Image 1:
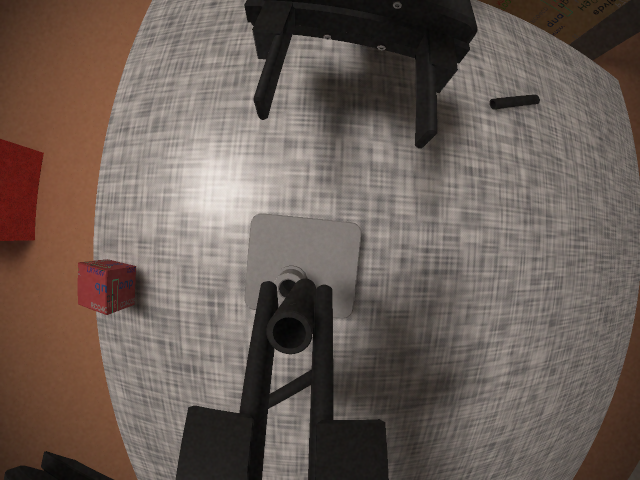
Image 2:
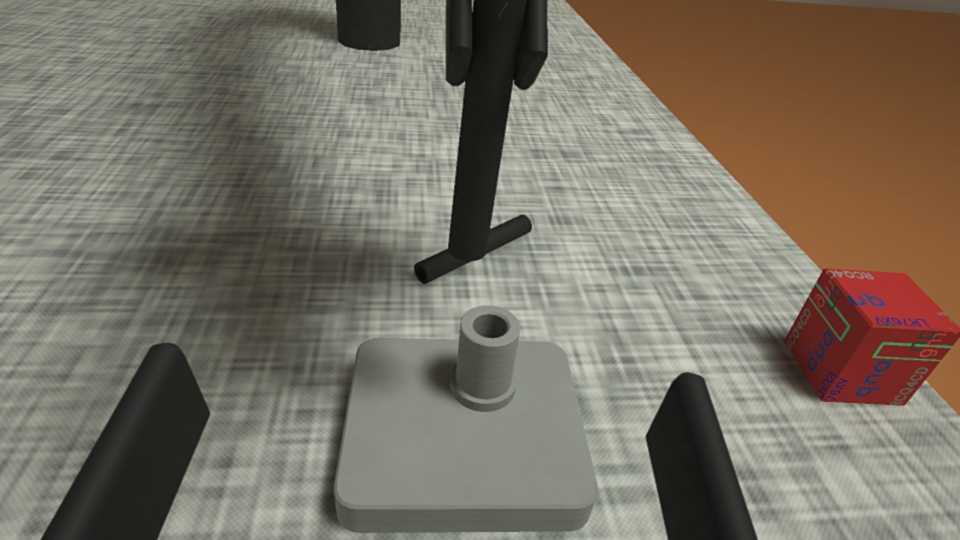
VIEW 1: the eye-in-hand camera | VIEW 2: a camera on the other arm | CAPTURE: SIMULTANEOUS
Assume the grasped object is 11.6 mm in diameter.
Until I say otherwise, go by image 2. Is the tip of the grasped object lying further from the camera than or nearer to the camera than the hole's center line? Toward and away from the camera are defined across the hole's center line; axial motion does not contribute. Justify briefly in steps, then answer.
Leading end at [467, 249], hole at [490, 324]
Gap along the axis ≈ 36.9 mm
Pushed straight in, it lands at [459, 339]
Its miss has a component of 17.9 px nearer to the camera
Scale that way ≈ 2.0 px/mm
Offset = 17.9 / 2.0 = 9.0 mm
Answer: nearer
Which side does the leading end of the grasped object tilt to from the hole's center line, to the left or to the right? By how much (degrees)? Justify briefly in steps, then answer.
Leading end at [467, 249]
50 mm back along its center line: [488, 85]
If it were straight, that would be at [481, 82]
The difference has a component of 8.0 px to the right
At about 4.1 px/mm, that's 8.0 / 4.1 = 2.0 mm
Its back end leans asin(2.0 / 50) = 2° that way, so its leading end points to the left
Answer: left, 2°
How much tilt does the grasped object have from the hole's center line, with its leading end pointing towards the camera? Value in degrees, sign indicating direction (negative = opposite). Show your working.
If it were straight, the grasped object would be seen about 55° from end-on
It's seen about 53° from end-on
Its back end leans 55 - 53 = 2° nearer to the camera, so its leading end points further from the camera
Answer: -2
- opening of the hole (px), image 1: [288, 289]
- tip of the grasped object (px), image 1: [305, 289]
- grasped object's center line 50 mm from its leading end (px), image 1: [297, 309]
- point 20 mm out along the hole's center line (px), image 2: [496, 279]
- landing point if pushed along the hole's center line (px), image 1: [306, 279]
